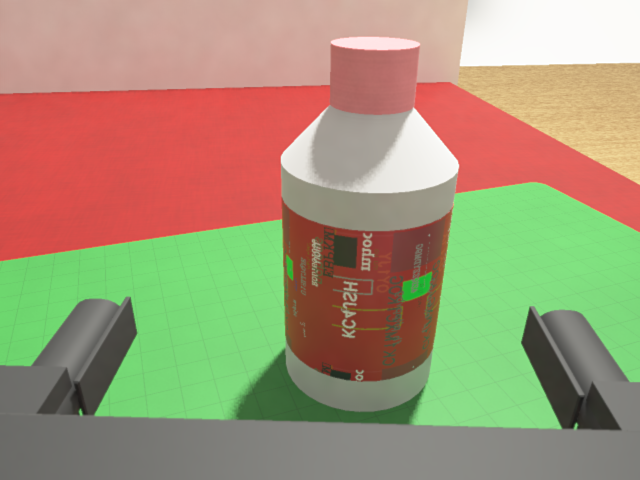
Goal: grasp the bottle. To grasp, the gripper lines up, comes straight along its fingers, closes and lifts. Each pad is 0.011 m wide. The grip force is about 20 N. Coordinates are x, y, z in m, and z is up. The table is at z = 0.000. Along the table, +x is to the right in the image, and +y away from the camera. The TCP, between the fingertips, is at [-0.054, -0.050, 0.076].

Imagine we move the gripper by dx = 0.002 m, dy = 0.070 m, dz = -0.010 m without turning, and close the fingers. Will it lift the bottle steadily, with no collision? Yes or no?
Yes

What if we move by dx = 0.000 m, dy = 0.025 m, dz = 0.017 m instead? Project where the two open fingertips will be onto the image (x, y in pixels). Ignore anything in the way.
[154, 205] and [504, 212]

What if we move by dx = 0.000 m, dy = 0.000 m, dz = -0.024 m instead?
[148, 390] and [506, 399]

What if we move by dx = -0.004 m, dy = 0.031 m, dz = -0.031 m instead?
[167, 336] and [459, 343]
